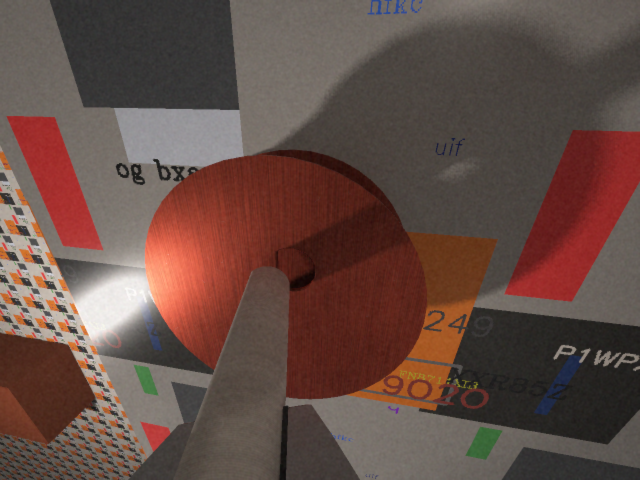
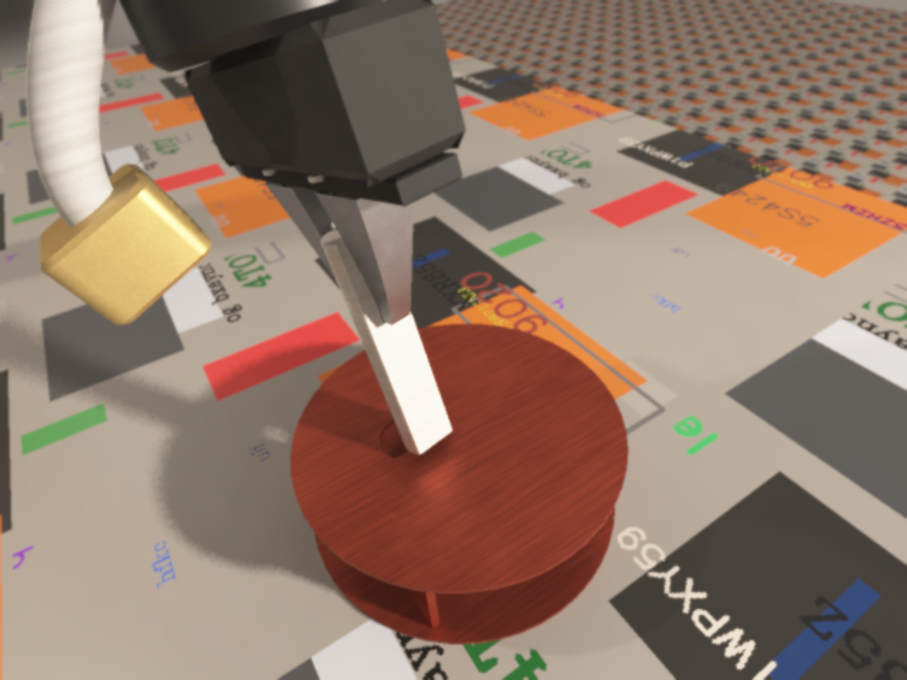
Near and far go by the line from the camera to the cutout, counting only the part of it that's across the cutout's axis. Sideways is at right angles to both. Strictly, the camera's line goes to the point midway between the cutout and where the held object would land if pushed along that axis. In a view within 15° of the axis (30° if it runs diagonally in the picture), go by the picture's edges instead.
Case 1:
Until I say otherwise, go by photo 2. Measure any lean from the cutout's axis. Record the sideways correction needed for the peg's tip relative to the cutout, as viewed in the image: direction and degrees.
Left, 10°
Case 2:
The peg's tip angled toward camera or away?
toward
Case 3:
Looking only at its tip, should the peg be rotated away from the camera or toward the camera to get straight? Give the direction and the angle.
Away from the camera, 11°
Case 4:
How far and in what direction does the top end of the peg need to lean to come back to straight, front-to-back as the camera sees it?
11° toward the camera
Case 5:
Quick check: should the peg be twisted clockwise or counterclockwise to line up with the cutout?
clockwise
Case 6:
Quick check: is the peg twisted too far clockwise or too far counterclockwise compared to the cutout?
counterclockwise
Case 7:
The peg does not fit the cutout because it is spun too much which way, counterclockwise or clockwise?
counterclockwise
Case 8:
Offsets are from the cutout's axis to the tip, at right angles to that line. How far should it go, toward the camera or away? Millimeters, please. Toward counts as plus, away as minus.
-6 mm
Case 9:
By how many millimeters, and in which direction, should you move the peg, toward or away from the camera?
6 mm away from the camera
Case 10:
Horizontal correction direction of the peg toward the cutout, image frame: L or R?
L
